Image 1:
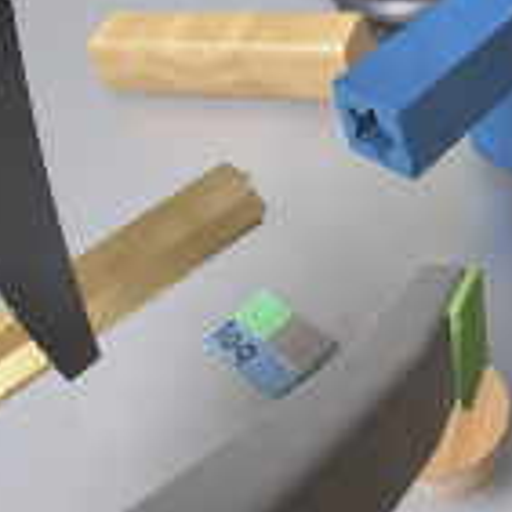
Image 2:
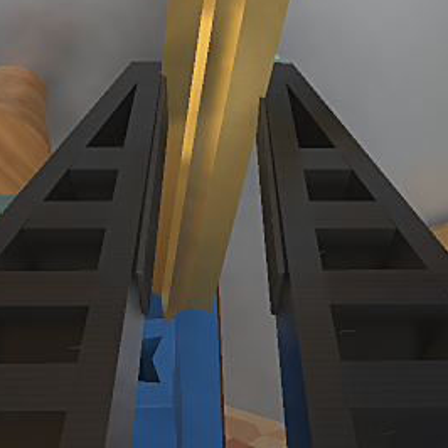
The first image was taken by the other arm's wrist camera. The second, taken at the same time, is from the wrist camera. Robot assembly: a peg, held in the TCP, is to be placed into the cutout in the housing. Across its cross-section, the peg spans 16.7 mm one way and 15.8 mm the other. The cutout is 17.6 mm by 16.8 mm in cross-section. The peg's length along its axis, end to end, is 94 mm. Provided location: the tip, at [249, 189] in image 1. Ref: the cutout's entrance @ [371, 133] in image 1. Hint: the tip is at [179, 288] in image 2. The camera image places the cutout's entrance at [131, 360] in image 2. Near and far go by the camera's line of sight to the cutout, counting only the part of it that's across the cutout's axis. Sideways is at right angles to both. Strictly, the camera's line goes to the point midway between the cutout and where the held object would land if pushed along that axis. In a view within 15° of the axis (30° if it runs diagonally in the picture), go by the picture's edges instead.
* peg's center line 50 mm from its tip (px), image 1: [70, 310]
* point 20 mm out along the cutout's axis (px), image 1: [311, 183]
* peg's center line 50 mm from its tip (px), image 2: [208, 125]
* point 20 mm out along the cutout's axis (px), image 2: [124, 319]
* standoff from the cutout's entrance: 28.6 mm
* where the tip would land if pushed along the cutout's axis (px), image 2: [183, 350]
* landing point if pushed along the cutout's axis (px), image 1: [335, 120]
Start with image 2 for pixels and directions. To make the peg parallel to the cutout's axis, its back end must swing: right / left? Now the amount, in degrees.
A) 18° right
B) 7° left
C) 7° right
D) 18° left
B
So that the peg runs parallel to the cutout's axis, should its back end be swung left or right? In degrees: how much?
left, 7°
